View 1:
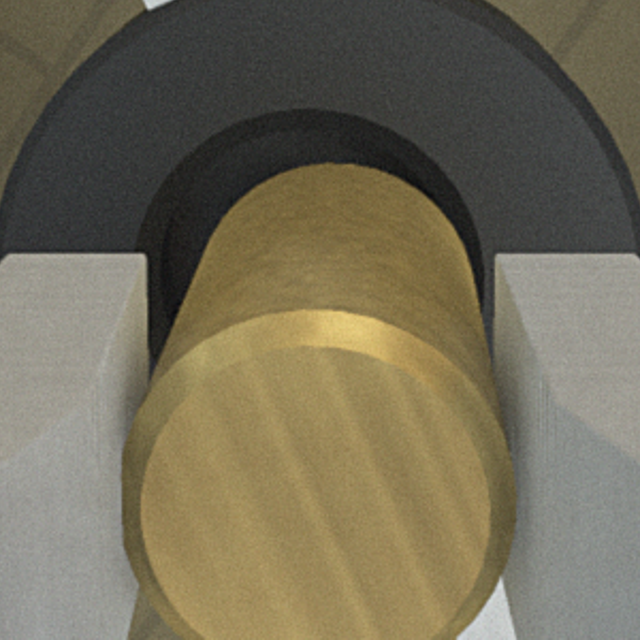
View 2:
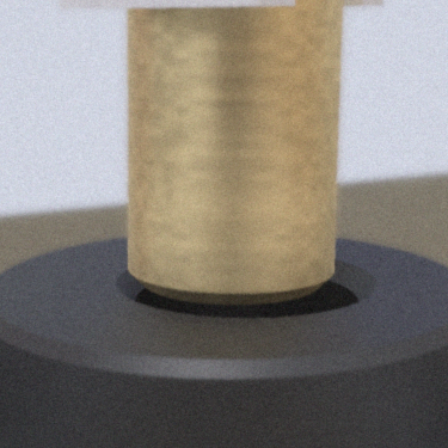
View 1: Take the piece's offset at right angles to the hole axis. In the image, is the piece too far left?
No
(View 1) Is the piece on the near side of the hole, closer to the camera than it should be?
No
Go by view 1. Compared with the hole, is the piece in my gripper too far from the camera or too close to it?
It's too far from the camera.
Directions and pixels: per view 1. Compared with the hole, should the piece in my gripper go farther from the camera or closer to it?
It should go closer to the camera.
